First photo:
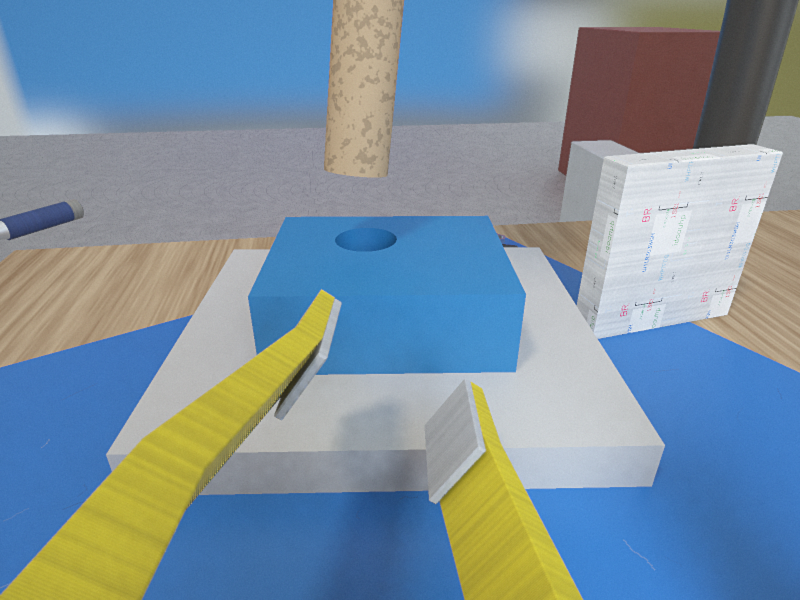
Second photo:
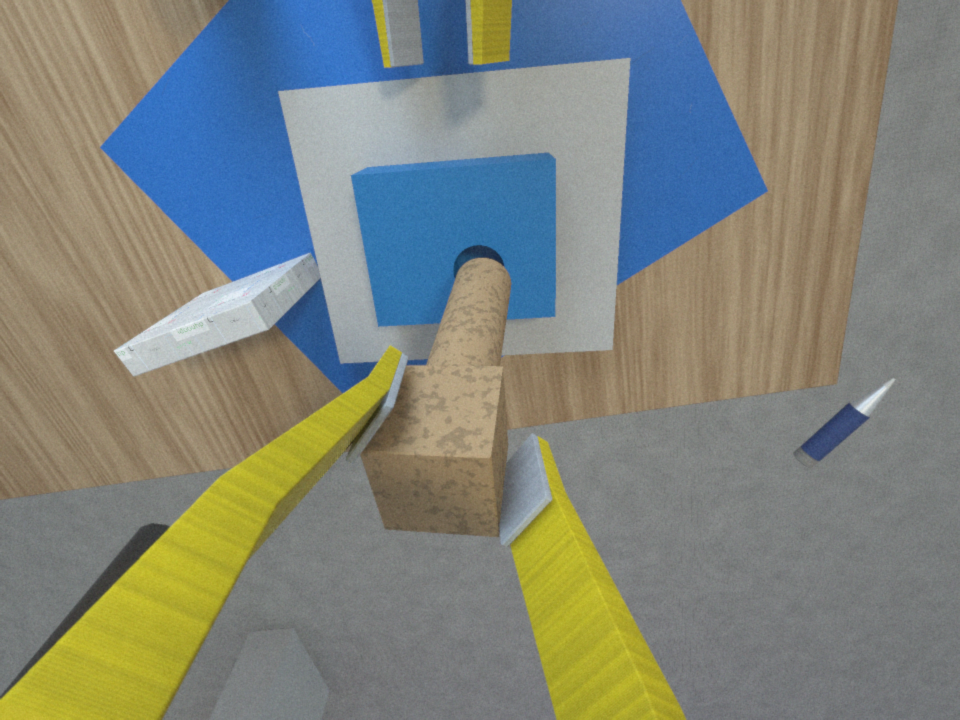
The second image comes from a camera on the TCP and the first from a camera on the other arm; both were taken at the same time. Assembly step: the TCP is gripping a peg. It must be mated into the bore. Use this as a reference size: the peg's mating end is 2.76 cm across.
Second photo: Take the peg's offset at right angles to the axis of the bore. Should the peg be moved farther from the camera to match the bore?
Yes

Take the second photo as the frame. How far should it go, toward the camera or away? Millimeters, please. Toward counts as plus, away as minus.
-4.0 mm

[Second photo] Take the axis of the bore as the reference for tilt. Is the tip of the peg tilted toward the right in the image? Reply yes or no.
yes

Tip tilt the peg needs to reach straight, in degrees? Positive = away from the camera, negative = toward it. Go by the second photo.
+10°

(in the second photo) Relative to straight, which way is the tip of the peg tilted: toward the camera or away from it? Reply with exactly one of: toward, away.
toward

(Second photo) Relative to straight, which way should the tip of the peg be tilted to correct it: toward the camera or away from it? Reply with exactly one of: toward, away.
away

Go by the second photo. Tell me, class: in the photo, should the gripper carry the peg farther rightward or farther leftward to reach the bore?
It should carry it farther leftward.
